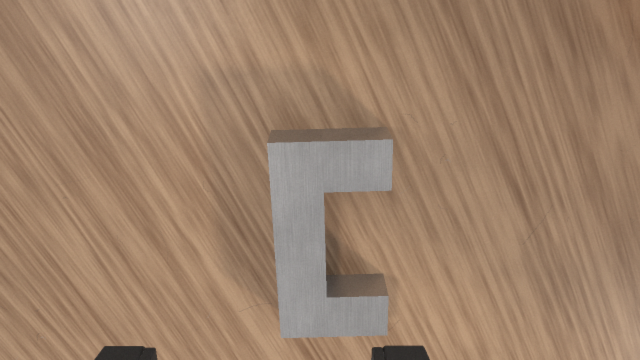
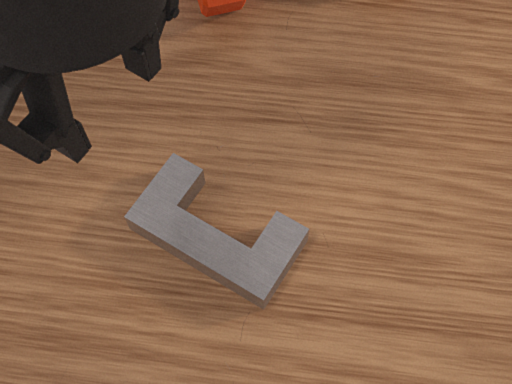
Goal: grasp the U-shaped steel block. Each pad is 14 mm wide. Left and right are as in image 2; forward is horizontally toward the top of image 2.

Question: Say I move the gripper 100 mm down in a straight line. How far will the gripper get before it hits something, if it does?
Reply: All the way
